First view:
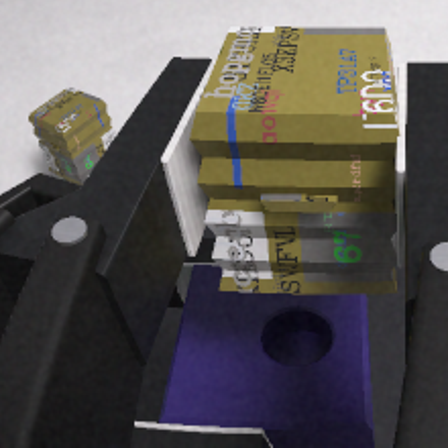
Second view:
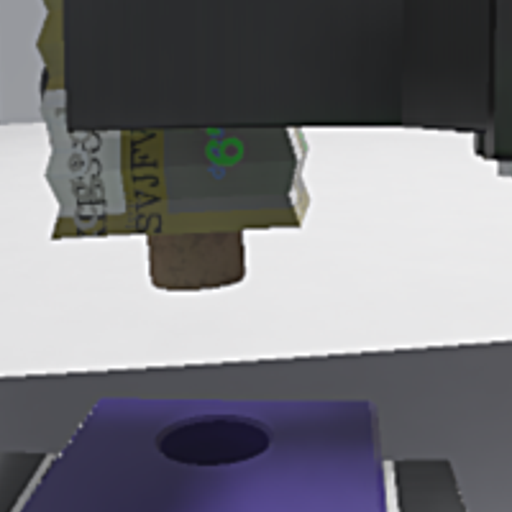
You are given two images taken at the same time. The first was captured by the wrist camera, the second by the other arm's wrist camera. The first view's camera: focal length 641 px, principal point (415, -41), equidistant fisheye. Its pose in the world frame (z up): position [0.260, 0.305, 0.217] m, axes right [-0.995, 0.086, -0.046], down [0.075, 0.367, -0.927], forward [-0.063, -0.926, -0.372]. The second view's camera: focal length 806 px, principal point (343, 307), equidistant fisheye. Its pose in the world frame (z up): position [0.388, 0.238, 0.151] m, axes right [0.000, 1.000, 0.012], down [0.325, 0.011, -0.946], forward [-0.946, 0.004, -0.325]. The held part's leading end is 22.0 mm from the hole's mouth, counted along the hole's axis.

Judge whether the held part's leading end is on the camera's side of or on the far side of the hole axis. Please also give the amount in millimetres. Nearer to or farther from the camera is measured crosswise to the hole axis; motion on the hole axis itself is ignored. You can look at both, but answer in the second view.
far side, 6 mm
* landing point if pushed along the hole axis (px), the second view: (206, 421)
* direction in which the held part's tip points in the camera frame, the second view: [0.03, 0.97, 0.24]
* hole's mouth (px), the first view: (296, 335)
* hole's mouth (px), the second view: (214, 438)
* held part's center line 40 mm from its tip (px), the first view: (302, 100)
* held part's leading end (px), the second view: (198, 281)
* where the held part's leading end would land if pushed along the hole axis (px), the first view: (323, 327)

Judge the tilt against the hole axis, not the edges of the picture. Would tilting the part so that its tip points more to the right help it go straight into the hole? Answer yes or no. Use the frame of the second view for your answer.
no

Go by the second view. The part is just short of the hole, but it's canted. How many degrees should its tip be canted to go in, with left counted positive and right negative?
+2°
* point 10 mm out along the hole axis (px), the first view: (290, 309)

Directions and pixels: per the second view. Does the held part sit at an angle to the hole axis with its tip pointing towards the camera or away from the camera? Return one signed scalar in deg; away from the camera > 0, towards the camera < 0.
-2

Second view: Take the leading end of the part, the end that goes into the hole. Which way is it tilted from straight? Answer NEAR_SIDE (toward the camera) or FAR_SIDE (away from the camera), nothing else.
NEAR_SIDE
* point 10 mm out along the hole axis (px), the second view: (210, 374)
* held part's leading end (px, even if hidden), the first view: (313, 265)
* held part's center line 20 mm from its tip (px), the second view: (189, 142)

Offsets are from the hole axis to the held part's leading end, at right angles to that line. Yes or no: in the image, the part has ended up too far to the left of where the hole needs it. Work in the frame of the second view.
Yes

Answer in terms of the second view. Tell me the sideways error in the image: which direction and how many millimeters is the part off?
Left, 1 mm
